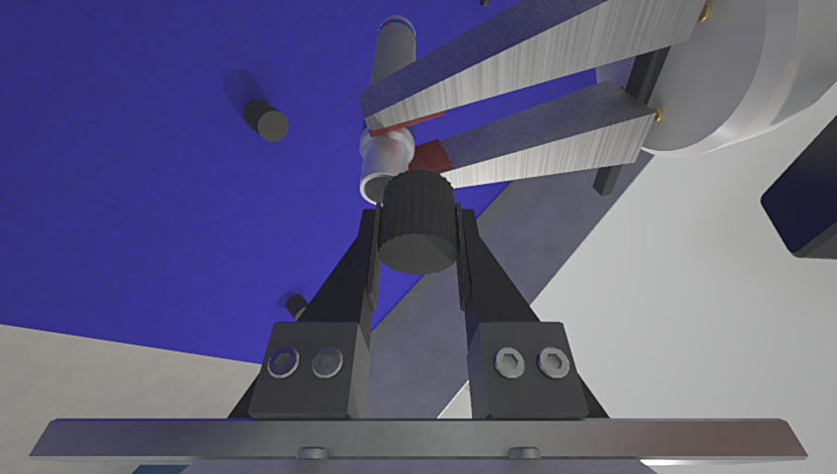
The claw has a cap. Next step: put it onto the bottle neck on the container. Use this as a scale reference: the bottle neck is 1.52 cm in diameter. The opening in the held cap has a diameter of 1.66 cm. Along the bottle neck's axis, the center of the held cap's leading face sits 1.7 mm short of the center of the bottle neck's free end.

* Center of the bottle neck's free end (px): (383, 191)
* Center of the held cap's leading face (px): (419, 194)
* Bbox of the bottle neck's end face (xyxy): [359, 173, 407, 206]
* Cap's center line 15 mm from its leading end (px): (418, 234)
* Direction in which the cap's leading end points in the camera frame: [0.01, -0.83, 0.56]
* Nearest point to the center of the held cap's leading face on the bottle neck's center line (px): (383, 194)
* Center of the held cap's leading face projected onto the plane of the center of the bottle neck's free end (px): (419, 190)
